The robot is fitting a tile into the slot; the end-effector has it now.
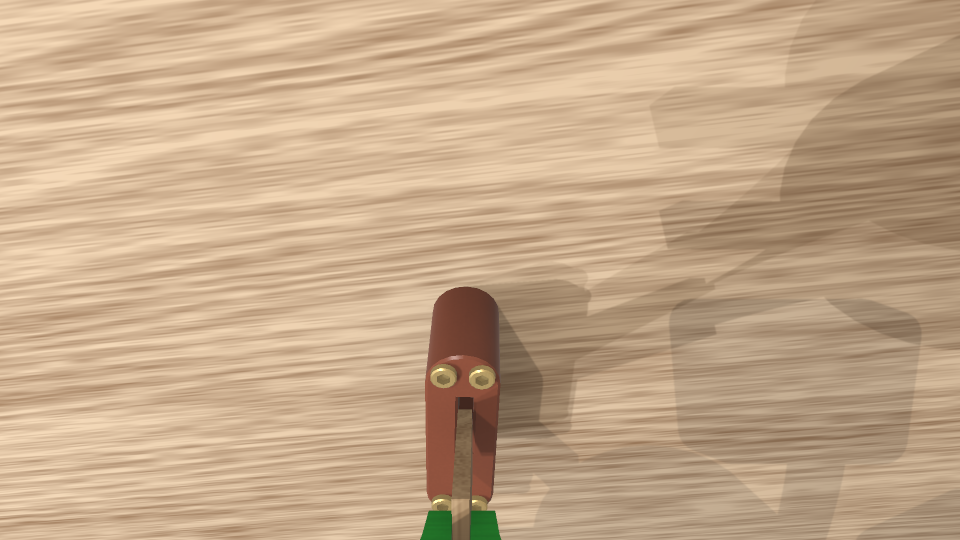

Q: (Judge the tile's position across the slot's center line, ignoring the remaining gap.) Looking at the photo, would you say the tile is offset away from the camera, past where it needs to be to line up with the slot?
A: Yes
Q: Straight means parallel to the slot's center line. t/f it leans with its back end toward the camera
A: true
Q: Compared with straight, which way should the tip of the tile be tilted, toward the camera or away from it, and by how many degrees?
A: Toward the camera, 20°
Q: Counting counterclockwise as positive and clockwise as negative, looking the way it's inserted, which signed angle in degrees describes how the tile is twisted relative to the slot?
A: 2°
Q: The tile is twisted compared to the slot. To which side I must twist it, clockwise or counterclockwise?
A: Clockwise
